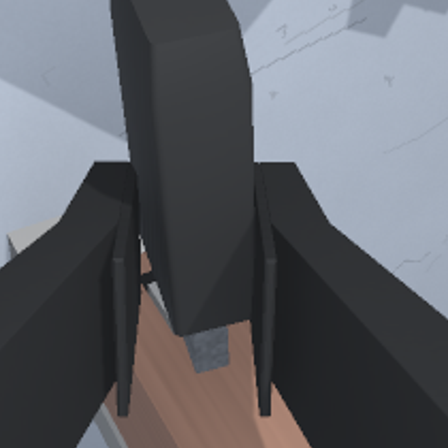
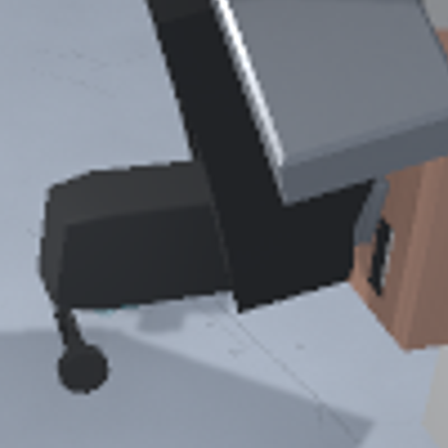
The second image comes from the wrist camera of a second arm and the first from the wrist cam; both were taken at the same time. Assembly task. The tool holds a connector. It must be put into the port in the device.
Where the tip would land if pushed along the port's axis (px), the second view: (393, 203)

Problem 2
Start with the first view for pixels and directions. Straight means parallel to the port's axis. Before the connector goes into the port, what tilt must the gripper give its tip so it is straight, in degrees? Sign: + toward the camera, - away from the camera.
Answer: +2°

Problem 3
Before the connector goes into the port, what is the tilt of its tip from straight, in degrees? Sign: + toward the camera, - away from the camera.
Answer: -2°
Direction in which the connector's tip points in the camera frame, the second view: [0.96, -0.10, 0.26]

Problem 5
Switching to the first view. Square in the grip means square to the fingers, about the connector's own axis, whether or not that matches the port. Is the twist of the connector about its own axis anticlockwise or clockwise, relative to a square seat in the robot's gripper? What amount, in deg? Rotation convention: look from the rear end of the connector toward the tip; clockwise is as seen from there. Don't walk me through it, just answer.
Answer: 16 degrees anticlockwise

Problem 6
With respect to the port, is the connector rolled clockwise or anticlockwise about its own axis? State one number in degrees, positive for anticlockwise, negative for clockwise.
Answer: -11

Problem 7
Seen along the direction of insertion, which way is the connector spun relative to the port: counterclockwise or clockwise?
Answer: It's spun clockwise.
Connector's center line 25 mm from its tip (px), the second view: (228, 225)

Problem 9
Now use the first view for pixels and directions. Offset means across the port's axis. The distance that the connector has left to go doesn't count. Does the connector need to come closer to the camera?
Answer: No.
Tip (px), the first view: (200, 335)
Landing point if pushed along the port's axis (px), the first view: (200, 350)
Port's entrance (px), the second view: (380, 257)

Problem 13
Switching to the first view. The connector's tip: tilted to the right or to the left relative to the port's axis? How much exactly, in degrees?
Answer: 3 degrees right

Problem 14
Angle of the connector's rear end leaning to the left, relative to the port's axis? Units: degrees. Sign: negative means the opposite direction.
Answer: 3
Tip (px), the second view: (375, 205)

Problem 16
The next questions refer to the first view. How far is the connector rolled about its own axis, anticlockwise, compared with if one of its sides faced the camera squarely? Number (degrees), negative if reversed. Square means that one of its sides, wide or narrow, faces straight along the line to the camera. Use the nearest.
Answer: 12
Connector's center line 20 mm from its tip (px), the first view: (192, 228)
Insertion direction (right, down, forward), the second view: [0.98, -0.07, 0.20]
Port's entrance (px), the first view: (172, 299)
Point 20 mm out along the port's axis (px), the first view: (170, 192)

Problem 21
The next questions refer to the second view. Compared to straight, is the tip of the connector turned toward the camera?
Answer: No

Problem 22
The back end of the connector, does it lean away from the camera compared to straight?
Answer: No
